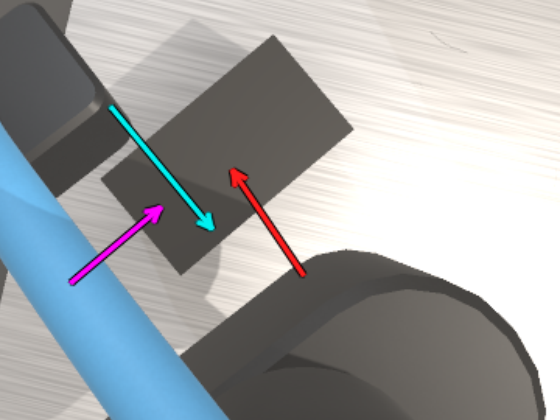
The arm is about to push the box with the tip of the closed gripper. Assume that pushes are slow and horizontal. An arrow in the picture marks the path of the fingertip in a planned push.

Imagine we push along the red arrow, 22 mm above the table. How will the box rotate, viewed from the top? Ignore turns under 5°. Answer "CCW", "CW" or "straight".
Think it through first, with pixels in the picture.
The push goes from [303, 274] to [233, 171].
In the picture, it goes mostly up.
The center of mass is at [223, 156].
The push's line passes through the center of mass.
Pushing up, through the center of mass, slides it with almost no turn.
Answer: straight
